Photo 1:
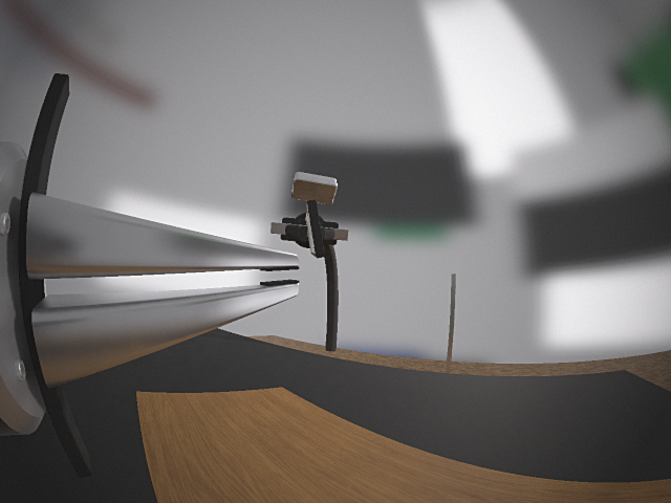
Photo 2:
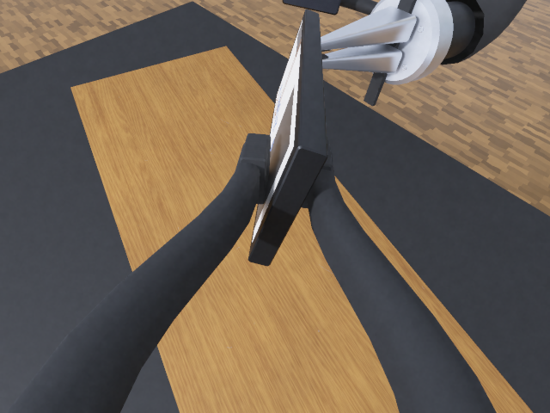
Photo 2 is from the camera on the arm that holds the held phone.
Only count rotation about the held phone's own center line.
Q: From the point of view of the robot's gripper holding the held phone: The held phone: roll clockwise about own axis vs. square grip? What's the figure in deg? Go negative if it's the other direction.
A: 15
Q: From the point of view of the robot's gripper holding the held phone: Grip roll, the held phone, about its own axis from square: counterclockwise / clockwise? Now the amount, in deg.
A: 15° clockwise
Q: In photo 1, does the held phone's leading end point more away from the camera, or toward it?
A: Toward
